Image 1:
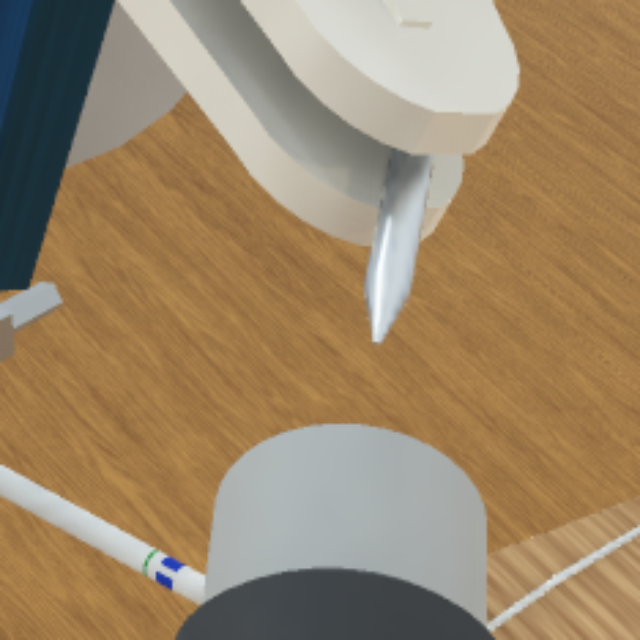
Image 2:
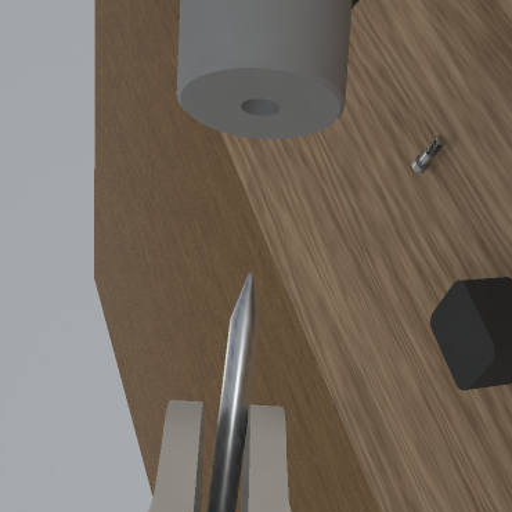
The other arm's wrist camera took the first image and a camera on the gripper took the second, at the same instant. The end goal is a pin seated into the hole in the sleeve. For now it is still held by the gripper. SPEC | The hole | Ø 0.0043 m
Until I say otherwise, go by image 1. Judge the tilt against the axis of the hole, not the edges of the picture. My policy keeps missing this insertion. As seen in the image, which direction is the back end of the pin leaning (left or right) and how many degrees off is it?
Right, 5 degrees
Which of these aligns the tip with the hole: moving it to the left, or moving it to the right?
Left
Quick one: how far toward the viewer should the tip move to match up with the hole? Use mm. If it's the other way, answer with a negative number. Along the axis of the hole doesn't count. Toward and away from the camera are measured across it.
0.4
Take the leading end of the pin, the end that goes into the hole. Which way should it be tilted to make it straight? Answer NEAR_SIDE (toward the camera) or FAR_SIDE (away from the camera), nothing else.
NEAR_SIDE
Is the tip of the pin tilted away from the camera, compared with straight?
Yes
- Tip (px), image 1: (376, 344)
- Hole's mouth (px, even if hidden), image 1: (351, 522)
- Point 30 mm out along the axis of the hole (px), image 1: (372, 217)
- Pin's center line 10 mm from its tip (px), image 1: (395, 246)
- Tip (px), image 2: (251, 273)
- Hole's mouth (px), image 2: (260, 107)
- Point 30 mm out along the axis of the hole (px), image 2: (245, 388)
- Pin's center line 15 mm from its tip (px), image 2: (234, 405)
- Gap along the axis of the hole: 17.1 mm
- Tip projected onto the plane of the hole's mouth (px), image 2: (260, 111)
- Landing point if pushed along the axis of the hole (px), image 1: (365, 528)
